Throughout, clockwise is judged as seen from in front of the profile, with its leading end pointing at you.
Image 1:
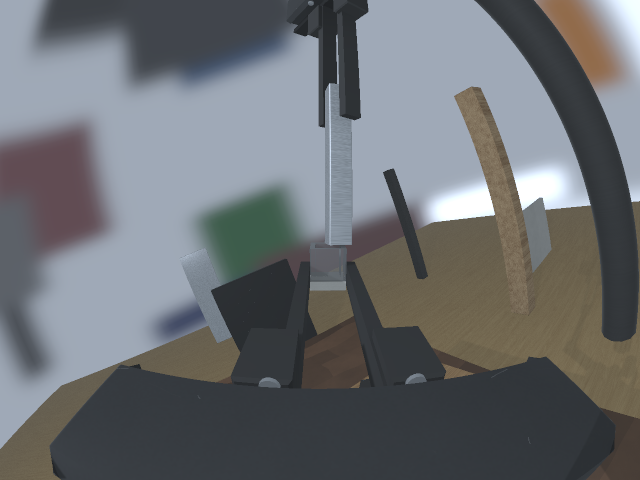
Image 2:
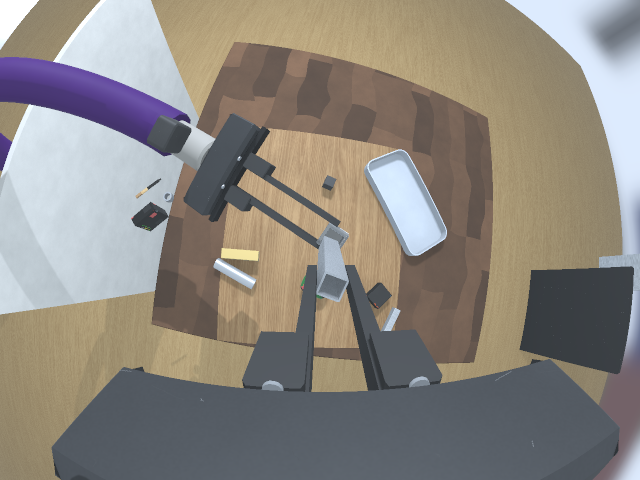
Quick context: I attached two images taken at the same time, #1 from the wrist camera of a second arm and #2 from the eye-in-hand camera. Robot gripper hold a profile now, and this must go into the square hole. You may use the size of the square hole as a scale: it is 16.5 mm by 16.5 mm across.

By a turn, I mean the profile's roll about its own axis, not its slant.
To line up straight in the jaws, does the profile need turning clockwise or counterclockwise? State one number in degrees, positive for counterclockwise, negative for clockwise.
-22

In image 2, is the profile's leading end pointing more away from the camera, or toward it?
away
